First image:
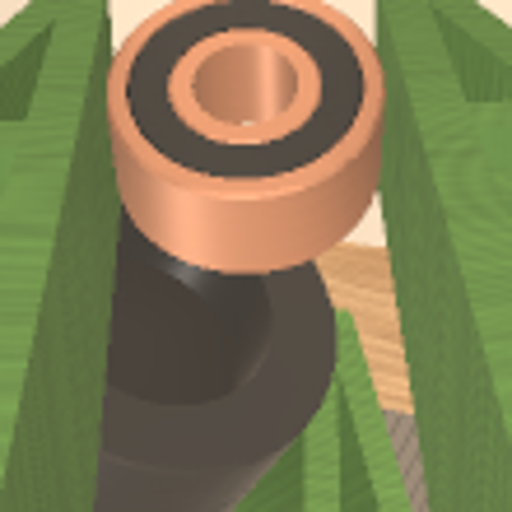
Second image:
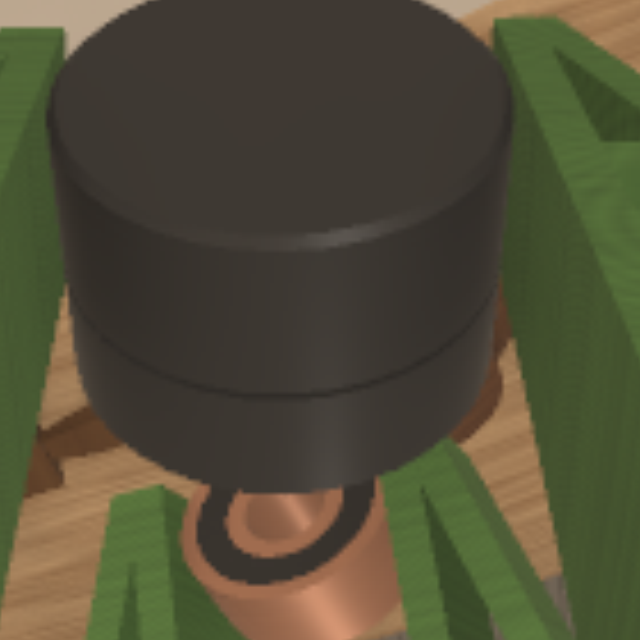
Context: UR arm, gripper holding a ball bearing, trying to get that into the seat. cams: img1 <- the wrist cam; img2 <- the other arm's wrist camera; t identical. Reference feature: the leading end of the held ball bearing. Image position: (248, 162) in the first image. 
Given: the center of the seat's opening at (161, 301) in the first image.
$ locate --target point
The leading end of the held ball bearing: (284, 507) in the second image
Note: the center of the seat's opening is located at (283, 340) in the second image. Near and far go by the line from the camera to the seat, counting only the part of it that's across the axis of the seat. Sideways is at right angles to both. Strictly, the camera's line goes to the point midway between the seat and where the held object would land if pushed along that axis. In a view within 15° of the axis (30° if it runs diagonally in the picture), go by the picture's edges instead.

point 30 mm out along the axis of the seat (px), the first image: (295, 83)
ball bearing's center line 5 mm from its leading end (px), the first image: (246, 121)
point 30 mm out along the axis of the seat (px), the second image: (284, 569)
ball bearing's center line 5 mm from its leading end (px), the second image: (305, 539)
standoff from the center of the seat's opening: 20.6 mm
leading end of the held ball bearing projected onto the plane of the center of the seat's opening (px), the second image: (283, 341)
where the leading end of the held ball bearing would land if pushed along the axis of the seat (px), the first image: (162, 302)
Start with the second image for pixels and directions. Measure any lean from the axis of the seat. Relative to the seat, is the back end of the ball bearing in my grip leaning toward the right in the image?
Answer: Yes
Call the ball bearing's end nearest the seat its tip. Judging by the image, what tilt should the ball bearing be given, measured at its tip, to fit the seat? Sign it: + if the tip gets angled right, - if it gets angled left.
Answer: 22°
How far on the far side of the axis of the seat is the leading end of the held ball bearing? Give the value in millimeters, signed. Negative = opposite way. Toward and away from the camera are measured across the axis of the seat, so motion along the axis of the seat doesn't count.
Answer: -0.1
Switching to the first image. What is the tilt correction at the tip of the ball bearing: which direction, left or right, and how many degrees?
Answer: Left, 19°
